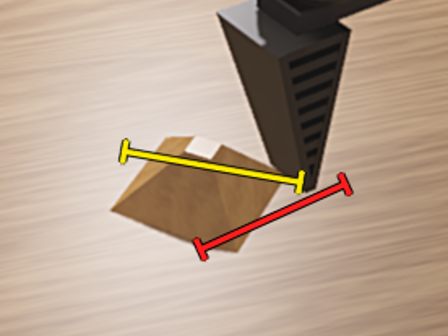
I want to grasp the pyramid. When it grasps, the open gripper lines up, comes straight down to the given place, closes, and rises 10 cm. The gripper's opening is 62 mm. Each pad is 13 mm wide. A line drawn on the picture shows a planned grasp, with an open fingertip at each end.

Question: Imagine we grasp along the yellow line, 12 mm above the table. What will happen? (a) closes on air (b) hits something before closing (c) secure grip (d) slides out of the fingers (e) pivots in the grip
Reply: d
